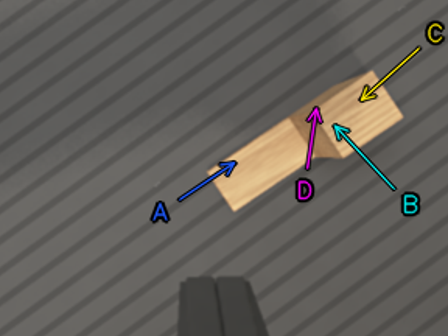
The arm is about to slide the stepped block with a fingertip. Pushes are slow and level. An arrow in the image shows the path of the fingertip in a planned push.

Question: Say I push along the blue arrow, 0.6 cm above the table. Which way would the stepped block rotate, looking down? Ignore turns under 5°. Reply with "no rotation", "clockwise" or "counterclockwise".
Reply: no rotation
